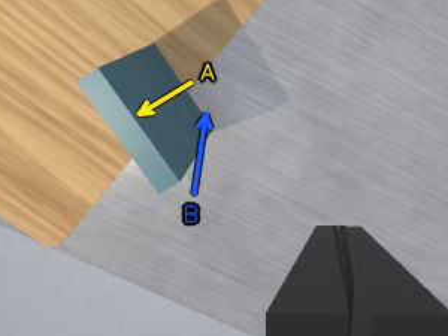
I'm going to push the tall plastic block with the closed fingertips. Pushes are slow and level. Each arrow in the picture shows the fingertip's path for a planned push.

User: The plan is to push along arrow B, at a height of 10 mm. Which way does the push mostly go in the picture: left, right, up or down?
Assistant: up

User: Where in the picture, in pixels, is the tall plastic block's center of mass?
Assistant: (156, 109)

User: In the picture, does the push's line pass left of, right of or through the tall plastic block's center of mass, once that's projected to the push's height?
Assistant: Right of it

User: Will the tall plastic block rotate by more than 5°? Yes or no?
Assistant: Yes
